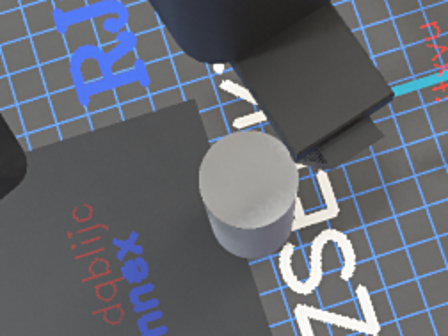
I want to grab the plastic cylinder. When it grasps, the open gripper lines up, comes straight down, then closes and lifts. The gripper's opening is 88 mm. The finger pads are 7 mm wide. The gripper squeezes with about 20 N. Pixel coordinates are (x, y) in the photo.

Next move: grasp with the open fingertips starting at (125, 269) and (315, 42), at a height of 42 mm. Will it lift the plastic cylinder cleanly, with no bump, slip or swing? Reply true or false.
false
